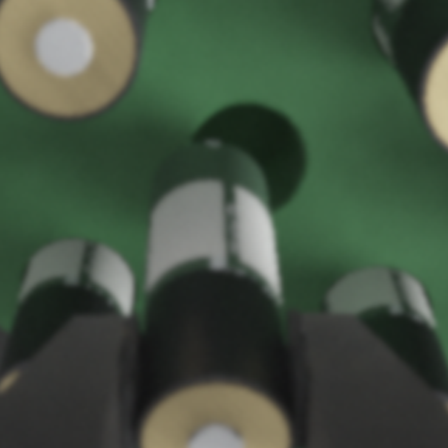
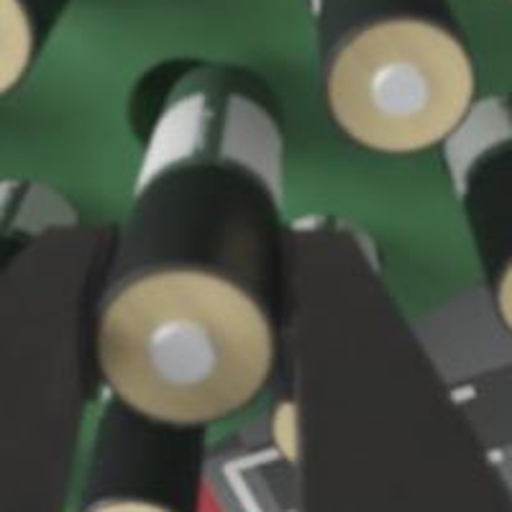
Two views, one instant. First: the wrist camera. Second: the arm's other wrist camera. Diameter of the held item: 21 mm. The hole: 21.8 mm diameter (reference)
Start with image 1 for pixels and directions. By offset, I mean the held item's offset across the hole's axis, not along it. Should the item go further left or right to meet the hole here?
right
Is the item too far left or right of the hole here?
left
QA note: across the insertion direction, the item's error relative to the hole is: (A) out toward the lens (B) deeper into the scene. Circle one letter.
B
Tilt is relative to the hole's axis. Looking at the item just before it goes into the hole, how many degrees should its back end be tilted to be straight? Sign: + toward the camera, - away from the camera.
+5°
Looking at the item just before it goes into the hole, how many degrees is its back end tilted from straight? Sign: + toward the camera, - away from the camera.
-5°
